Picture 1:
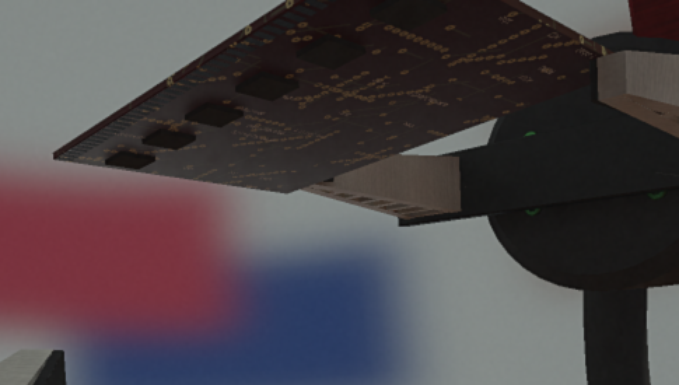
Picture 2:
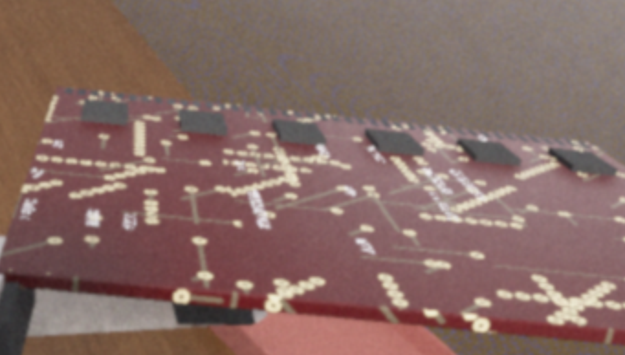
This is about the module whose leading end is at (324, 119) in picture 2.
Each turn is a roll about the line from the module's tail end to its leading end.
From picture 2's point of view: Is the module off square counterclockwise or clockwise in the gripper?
Clockwise

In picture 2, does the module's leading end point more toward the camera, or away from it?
Away

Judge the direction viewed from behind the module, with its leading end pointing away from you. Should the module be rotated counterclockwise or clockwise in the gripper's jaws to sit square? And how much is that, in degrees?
Counterclockwise, 6°

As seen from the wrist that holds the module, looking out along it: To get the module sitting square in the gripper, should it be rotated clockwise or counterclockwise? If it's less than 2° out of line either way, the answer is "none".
Counterclockwise

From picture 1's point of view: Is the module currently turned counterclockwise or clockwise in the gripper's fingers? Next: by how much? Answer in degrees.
Counterclockwise, 6°
